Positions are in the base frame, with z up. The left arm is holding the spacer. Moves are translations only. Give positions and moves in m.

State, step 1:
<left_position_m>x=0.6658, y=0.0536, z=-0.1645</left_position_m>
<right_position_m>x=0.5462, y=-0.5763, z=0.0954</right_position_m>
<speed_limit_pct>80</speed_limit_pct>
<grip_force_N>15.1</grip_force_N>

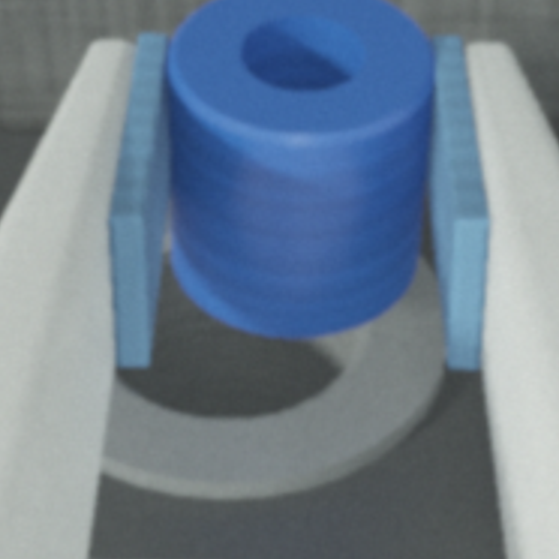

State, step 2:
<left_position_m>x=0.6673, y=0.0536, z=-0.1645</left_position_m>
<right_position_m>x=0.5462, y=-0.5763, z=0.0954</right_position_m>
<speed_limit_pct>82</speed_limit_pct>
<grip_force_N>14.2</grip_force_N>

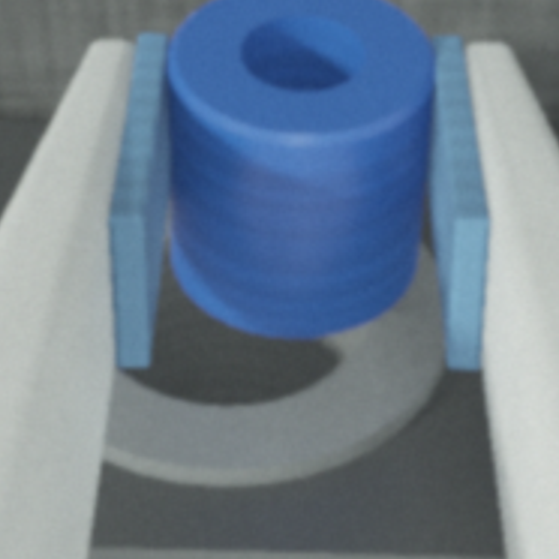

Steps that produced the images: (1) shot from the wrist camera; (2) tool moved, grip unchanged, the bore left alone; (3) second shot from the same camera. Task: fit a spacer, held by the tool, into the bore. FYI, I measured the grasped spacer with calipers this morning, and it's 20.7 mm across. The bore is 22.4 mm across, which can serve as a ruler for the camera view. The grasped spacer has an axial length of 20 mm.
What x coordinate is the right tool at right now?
0.5462

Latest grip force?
14.2 N
